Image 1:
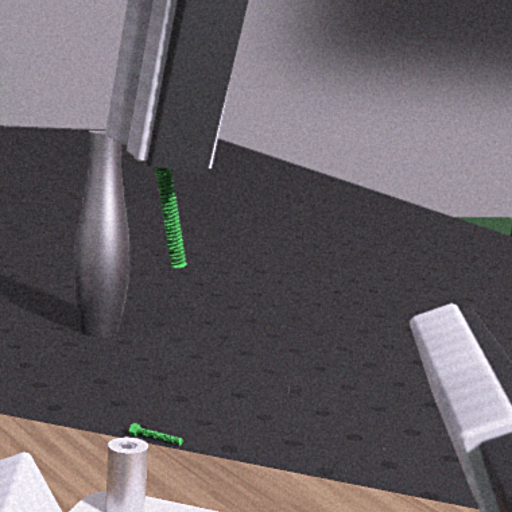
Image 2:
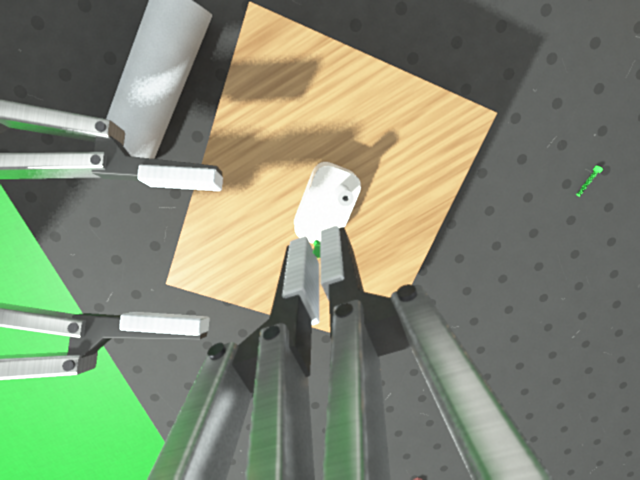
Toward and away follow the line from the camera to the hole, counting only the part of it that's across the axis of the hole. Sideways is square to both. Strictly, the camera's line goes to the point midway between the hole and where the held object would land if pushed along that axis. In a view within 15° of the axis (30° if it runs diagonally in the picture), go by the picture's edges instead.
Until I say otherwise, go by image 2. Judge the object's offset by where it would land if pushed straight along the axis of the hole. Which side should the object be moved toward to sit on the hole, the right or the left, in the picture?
right

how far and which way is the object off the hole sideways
19.8 mm left

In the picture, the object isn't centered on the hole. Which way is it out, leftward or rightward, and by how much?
Leftward, 19.8 mm

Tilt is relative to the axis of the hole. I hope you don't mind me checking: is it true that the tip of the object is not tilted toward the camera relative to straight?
Yes

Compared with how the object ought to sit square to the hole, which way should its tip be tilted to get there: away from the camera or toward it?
Toward it
